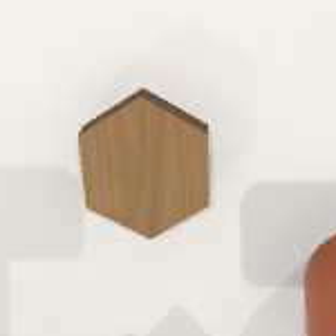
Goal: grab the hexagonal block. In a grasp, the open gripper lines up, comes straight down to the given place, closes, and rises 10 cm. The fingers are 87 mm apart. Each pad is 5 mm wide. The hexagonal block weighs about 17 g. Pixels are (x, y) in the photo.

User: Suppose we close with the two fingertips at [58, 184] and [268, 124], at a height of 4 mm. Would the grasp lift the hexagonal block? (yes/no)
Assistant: yes
